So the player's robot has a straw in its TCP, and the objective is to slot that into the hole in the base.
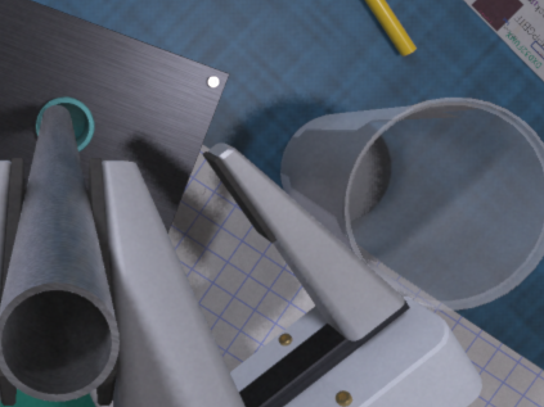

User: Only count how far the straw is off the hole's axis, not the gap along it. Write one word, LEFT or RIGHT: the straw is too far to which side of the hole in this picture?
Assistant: LEFT
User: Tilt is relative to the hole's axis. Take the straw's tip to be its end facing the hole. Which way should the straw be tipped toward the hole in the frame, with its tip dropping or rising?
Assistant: dropping
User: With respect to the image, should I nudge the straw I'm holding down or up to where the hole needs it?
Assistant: down
